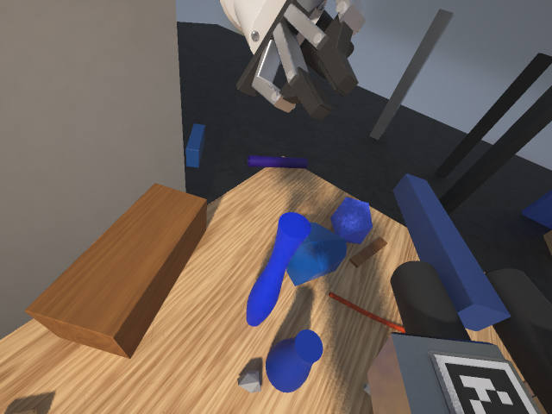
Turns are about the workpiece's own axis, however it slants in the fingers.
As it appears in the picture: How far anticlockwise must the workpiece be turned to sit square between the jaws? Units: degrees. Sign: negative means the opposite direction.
+18
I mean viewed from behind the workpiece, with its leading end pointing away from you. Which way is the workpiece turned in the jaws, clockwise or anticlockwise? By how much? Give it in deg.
18° clockwise
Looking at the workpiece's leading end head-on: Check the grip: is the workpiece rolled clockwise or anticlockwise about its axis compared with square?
Anticlockwise
